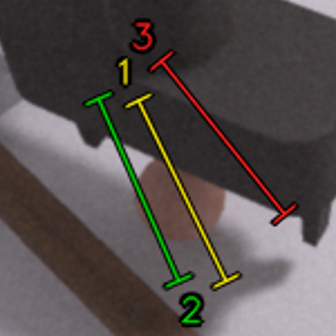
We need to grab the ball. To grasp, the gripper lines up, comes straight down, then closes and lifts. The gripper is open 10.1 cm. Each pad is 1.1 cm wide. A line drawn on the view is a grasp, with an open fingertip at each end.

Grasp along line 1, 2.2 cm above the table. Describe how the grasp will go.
It's held firmly, and lifts cleanly.
